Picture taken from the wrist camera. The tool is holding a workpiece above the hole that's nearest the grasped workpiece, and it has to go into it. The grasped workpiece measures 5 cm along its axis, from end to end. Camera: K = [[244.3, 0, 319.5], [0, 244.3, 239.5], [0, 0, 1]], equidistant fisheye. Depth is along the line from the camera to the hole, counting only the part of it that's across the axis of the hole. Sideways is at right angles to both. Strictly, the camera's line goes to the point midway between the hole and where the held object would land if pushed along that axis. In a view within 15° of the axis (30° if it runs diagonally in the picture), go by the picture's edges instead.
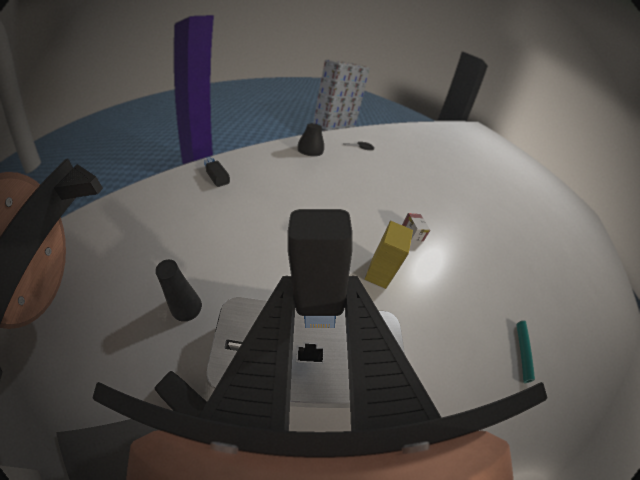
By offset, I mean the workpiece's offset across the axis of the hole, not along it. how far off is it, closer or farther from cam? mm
farther, 5 mm

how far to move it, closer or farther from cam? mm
closer, 5 mm

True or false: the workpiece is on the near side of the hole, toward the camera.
False

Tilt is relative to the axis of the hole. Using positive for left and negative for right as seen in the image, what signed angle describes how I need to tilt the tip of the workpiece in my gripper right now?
10°

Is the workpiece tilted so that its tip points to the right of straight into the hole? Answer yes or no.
yes

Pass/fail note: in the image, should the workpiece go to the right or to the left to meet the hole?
To the right
